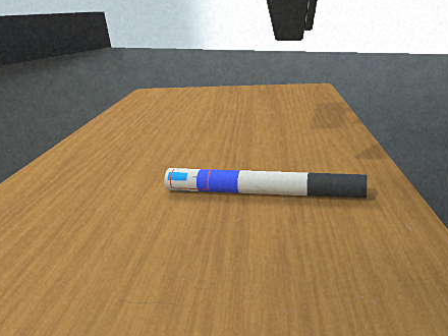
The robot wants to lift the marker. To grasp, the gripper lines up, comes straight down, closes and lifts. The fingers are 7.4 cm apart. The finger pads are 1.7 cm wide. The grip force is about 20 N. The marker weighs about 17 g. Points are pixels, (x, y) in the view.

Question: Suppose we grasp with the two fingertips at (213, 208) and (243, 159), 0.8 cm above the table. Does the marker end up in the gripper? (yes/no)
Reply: yes
